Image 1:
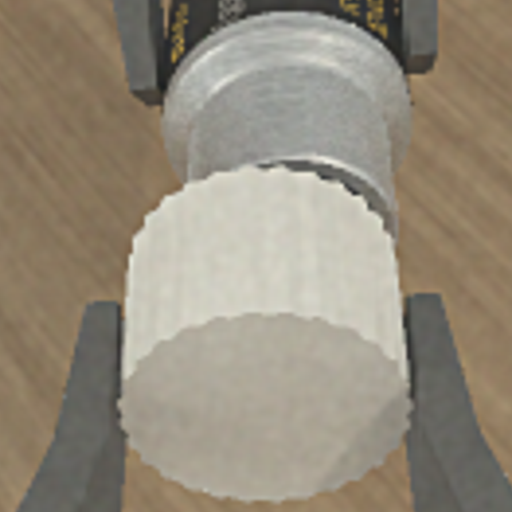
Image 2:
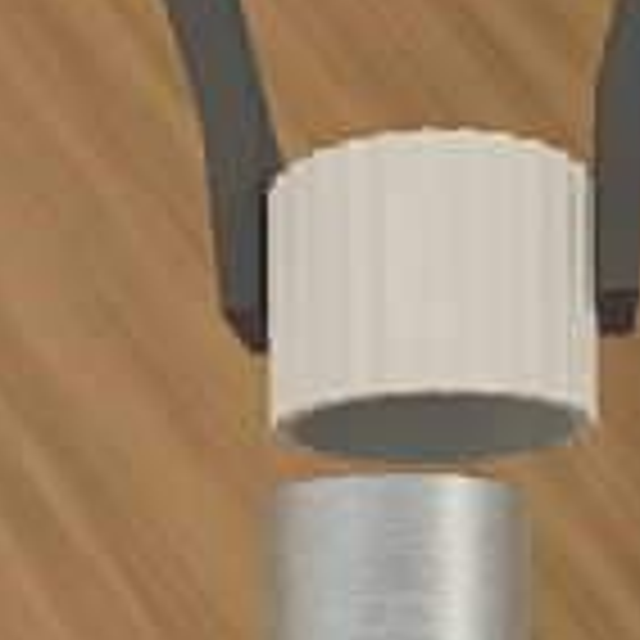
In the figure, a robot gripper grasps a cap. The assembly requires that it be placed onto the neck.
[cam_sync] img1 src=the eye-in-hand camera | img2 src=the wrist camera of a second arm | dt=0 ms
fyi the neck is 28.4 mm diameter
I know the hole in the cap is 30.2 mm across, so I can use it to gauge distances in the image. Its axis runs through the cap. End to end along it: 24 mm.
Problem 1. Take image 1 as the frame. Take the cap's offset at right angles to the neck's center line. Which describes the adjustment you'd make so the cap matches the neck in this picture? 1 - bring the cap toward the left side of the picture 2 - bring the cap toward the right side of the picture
2
